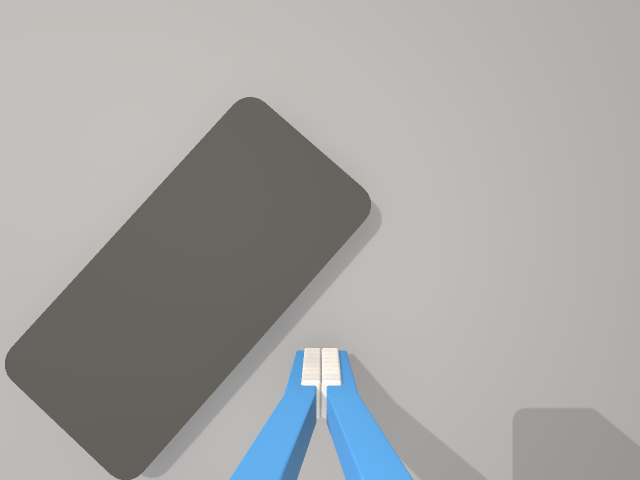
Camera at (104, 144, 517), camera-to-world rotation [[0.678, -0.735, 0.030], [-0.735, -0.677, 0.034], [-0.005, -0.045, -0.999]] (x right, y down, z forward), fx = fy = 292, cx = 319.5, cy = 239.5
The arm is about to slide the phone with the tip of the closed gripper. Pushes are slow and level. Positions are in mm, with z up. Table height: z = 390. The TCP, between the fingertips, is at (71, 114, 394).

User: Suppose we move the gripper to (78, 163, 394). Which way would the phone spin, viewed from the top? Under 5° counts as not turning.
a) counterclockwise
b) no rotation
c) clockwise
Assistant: a

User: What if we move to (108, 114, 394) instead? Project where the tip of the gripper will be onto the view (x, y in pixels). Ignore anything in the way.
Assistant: (381, 297)
